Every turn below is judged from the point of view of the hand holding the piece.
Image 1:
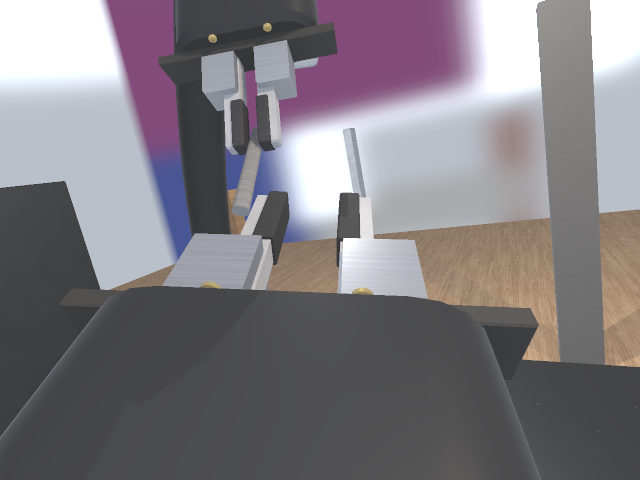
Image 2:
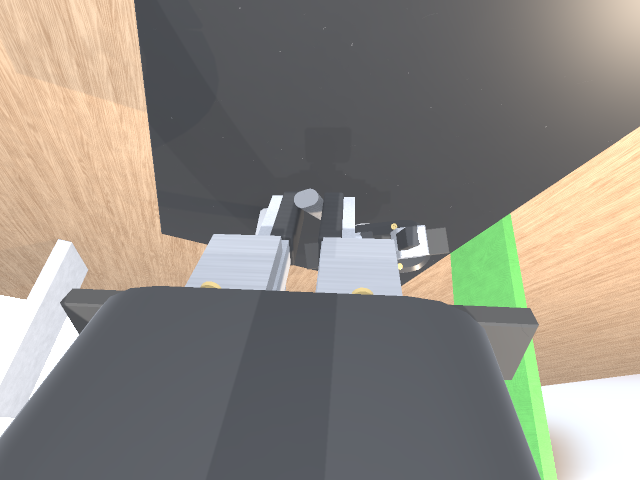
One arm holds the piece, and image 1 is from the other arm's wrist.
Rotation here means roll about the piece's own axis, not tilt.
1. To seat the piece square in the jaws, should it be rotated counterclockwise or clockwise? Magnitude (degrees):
18.6° clockwise
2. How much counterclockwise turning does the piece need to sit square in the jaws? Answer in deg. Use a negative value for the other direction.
-18.6
